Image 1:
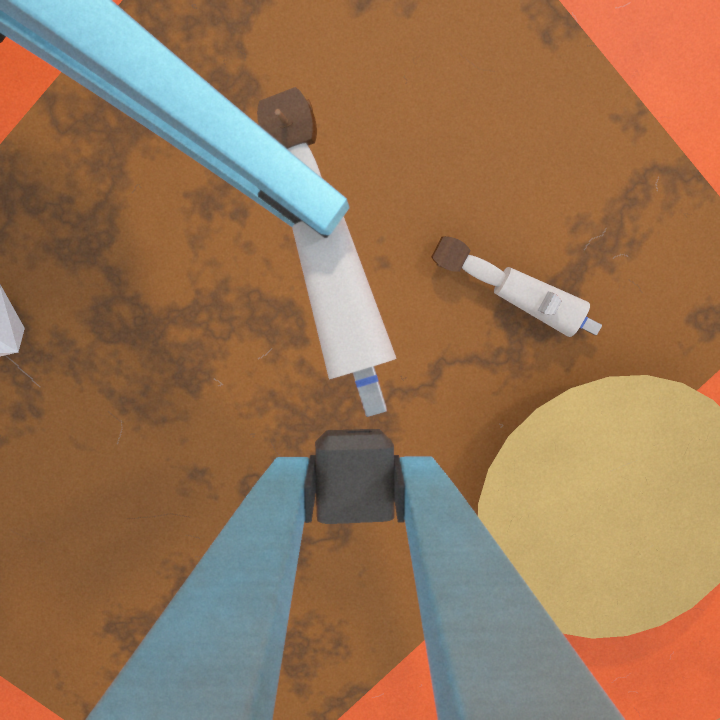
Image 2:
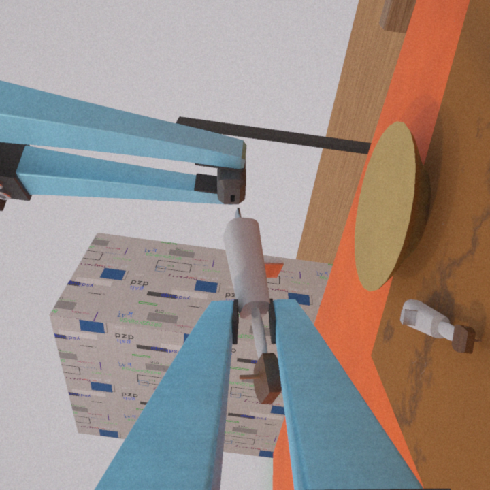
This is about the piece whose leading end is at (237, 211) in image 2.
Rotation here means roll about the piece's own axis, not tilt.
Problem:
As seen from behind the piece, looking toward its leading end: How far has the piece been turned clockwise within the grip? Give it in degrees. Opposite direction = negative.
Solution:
16.2

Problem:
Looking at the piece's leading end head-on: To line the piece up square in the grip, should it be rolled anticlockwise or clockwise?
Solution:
Clockwise

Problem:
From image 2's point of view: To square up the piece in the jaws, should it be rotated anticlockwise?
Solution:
Yes
